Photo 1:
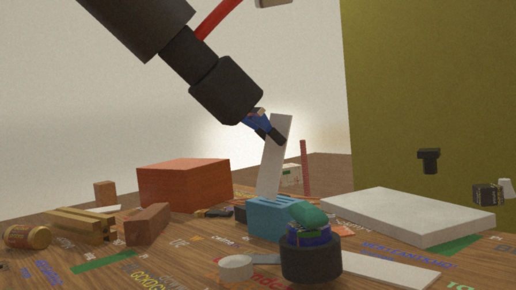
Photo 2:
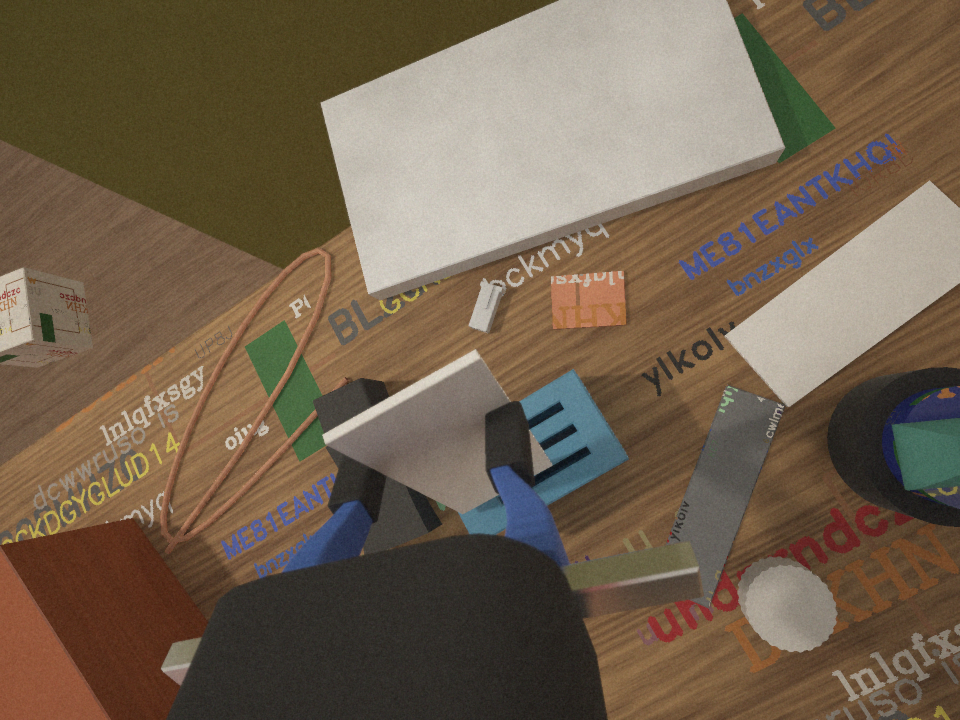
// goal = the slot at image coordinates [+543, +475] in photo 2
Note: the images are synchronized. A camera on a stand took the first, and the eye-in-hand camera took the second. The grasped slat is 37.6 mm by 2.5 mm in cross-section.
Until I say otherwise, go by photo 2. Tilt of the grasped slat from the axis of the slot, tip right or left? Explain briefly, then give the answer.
Tip at (506, 487)
50 mm back along its center line: (466, 453)
If it were straight, that would be at (473, 508)
The difference has a component of 8.9 px left
At about 3.42 px/mm, that's 8.9 / 3.42 = 2.6 mm
Its rear end leans asin(2.6 / 50) = 3° that way, so its tip points right
Final answer: Right
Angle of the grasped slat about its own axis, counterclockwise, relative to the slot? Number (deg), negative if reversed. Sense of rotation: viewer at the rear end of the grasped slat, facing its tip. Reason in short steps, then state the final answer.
Across its tip, its midline runs from (461, 511) to (551, 462)
Matched to the slot, that would run from (461, 511) to (550, 462)
So it's rolled about 1° clockwise
Final answer: -1
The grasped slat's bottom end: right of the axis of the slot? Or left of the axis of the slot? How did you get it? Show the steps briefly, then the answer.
Tip at (506, 487), slot at (543, 475)
Gap along the axis ≈ 3.2 mm
Pushed straight in, it lands at (507, 486)
Its miss has a component of 36.0 px left
Scale that way ≈ 2.68 px/mm
Offset = 36.0 / 2.68 = 13.4 mm
Final answer: Left
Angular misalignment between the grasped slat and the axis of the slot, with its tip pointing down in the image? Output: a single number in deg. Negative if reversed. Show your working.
Tip at (506, 487)
50 mm back along its center line: (466, 453)
If it were straight, that would be at (473, 508)
The difference has a component of 53.5 px up in the image
At about 3.58 px/mm, that's 53.5 / 3.58 = 14.9 mm
Its rear end leans asin(14.9 / 50) = 17° that way, so its tip points down in the image
Final answer: 17
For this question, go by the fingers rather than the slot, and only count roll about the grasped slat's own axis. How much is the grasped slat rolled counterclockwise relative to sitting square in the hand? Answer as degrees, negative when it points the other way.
16
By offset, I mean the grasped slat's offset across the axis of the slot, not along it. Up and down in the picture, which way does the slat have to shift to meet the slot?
Up
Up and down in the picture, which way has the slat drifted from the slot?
Down
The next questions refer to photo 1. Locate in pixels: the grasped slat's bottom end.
(264, 197)
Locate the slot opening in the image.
(270, 202)
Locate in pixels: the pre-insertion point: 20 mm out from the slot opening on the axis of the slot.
(268, 185)
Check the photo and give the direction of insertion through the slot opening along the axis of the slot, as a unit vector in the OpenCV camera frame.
[0.10, 0.99, 0.10]
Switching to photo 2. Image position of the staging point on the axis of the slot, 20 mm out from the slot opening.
(536, 481)
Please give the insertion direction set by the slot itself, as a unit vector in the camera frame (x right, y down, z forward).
[0.22, 0.10, 0.97]
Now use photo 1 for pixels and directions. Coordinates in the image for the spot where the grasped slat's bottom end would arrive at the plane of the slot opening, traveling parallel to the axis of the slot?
(265, 200)
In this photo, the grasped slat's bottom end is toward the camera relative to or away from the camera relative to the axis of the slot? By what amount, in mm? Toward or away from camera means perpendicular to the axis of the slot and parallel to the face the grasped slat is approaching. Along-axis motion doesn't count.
12.8 mm away
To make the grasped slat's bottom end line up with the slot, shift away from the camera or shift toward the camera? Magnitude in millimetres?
12.8 mm toward
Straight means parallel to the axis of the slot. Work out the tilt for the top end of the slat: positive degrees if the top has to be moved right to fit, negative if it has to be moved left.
-17°
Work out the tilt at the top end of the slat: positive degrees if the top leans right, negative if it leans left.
+17°
